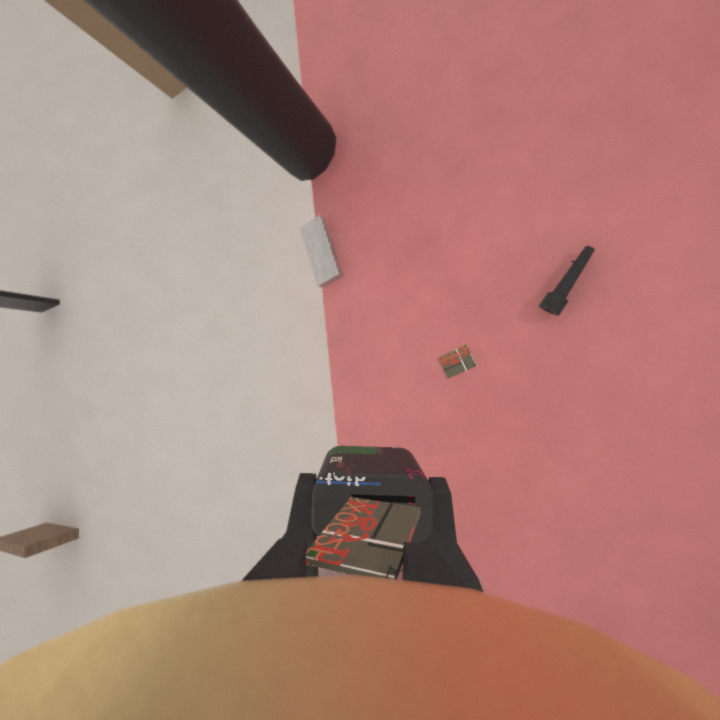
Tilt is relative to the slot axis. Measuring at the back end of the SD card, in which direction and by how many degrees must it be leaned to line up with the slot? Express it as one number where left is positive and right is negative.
-22°
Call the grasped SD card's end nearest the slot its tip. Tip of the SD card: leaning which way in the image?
Right
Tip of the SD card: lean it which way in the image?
Left
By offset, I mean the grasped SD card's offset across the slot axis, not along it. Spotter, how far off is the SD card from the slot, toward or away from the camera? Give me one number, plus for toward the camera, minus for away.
+4.7 mm
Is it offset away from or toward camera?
Toward
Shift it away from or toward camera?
Away
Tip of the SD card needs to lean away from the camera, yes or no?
Yes
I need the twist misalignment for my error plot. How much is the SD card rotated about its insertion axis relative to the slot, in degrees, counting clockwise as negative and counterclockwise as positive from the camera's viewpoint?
3°
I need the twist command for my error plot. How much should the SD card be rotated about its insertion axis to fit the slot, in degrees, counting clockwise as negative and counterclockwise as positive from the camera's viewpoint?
-3°
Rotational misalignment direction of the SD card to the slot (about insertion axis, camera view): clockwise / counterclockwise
counterclockwise
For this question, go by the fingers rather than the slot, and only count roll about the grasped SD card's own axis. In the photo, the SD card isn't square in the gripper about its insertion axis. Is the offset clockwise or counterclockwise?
Counterclockwise
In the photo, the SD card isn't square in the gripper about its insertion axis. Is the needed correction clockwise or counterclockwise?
Clockwise
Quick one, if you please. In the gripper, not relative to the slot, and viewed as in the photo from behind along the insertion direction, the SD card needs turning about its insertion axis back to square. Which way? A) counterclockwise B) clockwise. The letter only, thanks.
B
